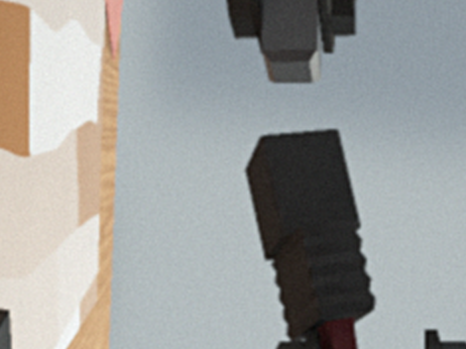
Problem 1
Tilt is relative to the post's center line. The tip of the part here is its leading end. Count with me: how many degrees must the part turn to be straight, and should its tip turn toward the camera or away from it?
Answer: 3 degrees, away from the camera.
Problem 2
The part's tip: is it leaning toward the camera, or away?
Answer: toward
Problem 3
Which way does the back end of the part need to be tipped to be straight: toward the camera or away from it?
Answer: The back end needs to be tipped toward the camera.
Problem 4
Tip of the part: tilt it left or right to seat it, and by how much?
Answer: Right by 13°
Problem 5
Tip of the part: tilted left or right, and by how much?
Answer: Left by 13°
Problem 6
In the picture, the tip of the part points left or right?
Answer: left
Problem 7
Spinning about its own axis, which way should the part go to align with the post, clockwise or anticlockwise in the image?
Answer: It should go anticlockwise.
